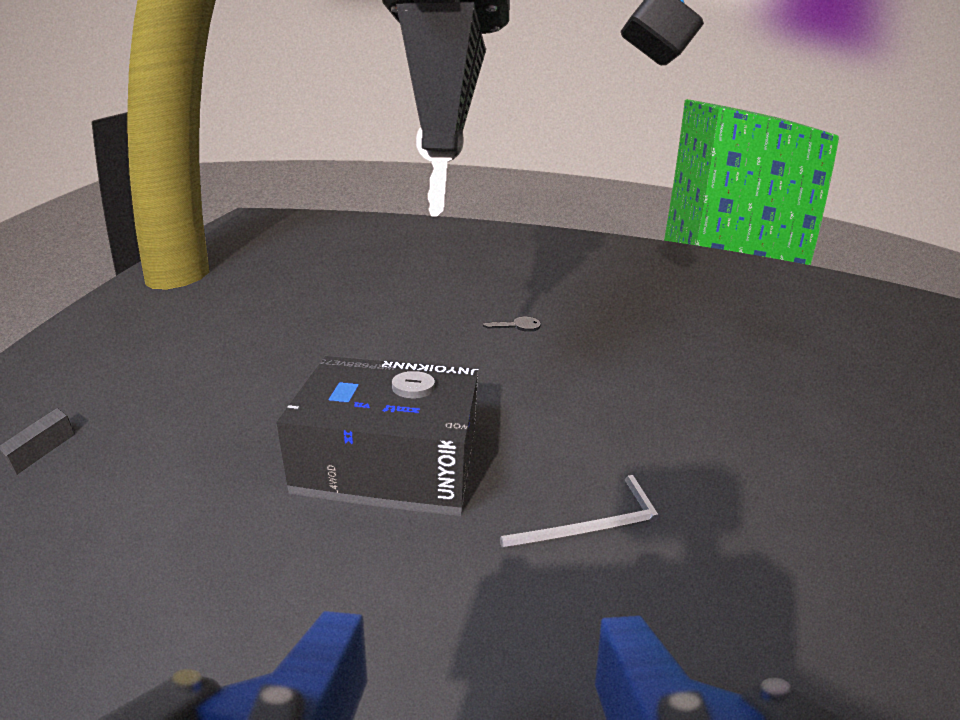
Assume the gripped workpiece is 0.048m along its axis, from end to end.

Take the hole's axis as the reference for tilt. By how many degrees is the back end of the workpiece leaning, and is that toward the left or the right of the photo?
3°, toward the right.
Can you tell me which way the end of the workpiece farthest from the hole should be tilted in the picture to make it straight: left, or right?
Left
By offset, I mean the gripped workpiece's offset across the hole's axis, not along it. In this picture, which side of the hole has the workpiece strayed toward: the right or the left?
It has strayed toward the right.
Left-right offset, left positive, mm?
-9.4 mm
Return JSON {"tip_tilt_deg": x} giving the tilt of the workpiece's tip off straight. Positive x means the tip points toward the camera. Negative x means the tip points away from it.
{"tip_tilt_deg": 15}
